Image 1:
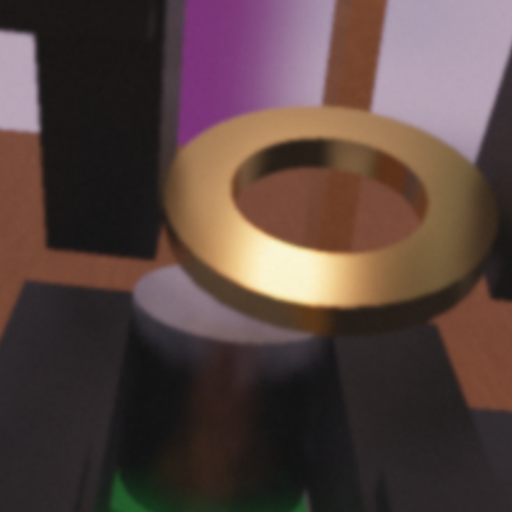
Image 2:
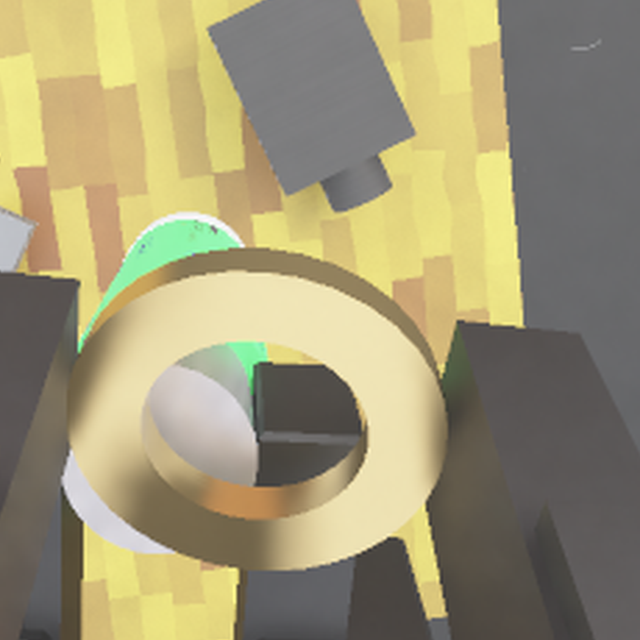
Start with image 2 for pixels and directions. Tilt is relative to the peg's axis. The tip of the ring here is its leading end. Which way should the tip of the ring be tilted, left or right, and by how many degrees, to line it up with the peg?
Left, 6 degrees

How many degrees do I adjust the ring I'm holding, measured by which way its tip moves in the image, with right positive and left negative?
-6°

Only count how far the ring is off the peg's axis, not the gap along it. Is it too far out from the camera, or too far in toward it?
Too far in toward the camera, 8.7 mm.

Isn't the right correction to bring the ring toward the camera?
No

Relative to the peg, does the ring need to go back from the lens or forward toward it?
Back from the lens, 8.7 mm.

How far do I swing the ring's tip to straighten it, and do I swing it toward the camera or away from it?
21°, away from the camera

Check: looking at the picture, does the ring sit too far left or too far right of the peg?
Too far right
